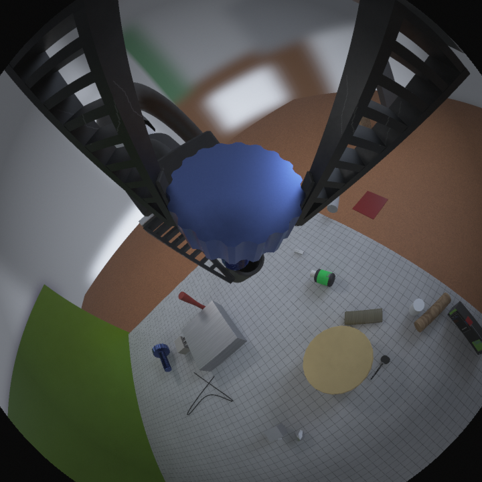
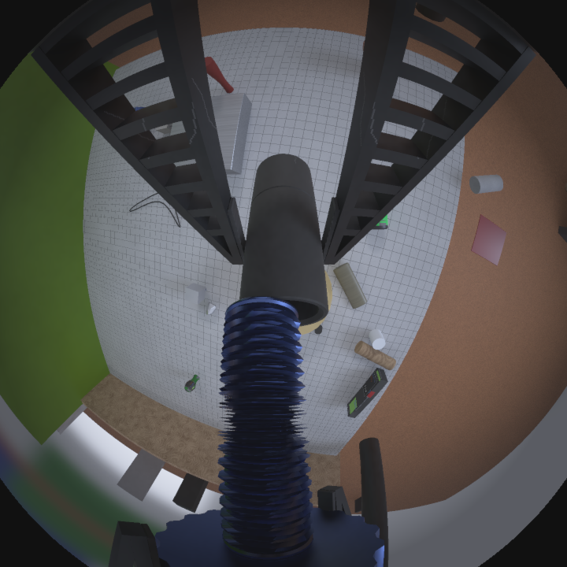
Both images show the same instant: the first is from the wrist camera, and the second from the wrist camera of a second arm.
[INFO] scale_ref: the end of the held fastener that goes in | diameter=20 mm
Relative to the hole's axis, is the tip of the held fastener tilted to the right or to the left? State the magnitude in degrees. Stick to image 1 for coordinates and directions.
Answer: Right, 5°

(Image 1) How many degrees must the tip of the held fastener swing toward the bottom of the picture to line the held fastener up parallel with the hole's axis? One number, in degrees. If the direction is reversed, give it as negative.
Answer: -8
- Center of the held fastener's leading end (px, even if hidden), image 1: [235, 257]
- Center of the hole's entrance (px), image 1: [246, 257]
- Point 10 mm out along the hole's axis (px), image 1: [248, 254]
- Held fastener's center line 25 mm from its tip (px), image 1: [235, 241]
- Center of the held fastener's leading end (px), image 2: [261, 315]
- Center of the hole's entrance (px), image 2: [283, 315]
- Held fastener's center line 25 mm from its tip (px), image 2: [262, 412]
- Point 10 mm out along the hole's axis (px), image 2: [283, 349]
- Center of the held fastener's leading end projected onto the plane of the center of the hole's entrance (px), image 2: [262, 309]
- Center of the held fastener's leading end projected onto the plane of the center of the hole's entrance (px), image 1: [235, 257]

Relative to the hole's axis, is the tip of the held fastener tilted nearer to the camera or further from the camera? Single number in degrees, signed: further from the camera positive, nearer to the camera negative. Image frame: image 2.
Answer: 9

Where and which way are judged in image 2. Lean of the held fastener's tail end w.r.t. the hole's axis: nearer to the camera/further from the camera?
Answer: Nearer
